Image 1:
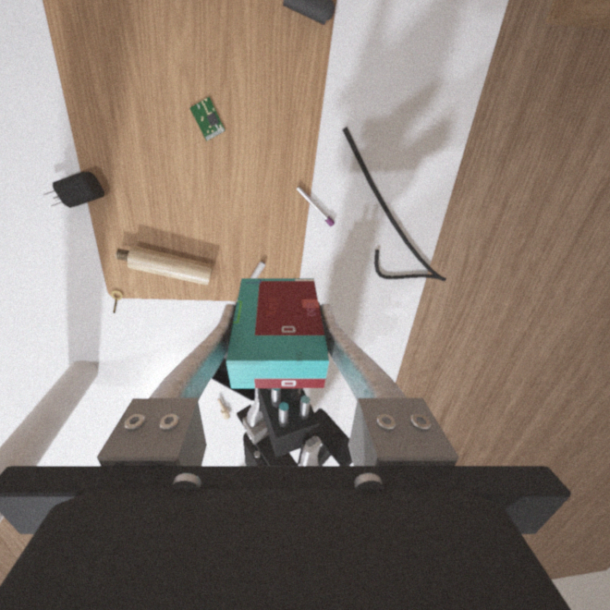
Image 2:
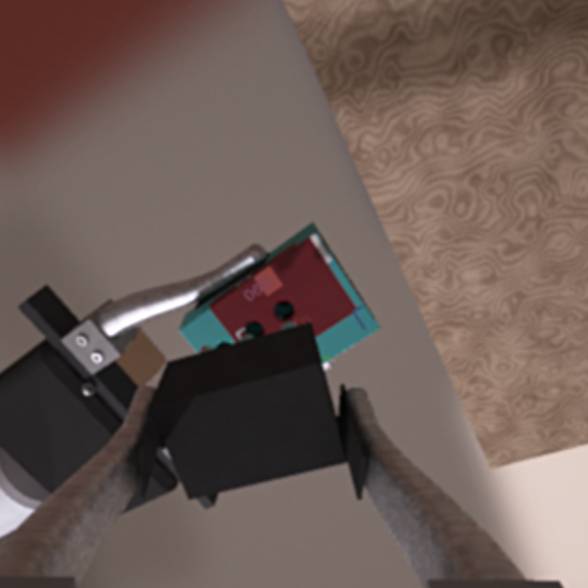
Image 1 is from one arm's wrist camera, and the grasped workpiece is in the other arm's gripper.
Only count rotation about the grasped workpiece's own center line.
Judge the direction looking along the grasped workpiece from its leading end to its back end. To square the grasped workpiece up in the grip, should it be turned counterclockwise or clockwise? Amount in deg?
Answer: 17 deg counterclockwise

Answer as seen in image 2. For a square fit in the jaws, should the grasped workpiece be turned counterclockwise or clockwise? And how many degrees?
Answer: 17 deg clockwise
